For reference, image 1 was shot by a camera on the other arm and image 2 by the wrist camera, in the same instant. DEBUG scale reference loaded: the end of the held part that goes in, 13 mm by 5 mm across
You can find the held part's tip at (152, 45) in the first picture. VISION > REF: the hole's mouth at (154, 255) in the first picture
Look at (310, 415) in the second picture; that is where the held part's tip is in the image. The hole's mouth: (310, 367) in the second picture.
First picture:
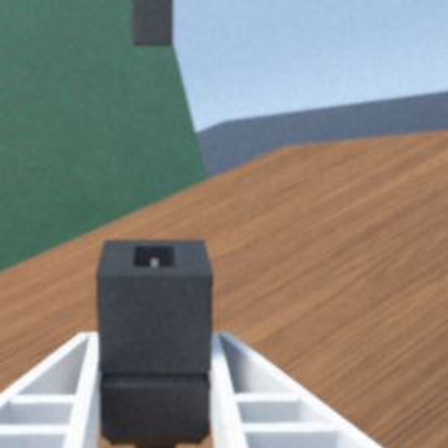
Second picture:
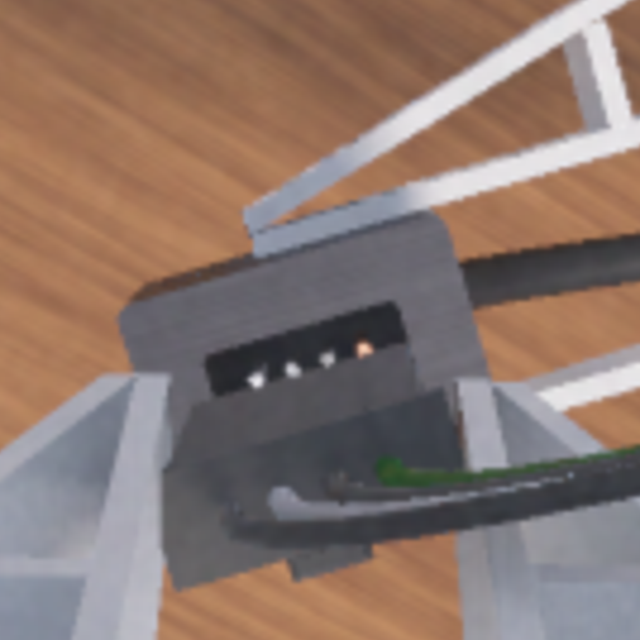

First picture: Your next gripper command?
It's lined up and straight, so push it straight in.
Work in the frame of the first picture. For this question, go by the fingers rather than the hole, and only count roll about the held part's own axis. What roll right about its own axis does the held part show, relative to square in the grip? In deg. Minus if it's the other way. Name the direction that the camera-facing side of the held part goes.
17
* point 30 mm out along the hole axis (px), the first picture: (152, 20)
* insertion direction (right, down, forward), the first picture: [0.00, 0.94, 0.34]
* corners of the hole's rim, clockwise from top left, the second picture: (200, 356), (396, 298), (419, 378), (225, 435)
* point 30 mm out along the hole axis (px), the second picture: (310, 420)
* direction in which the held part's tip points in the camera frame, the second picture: [-0.05, -0.16, 0.99]
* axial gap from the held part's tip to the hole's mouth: 27.0 mm
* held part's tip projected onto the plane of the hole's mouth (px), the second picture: (310, 368)
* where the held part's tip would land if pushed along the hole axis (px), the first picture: (153, 255)
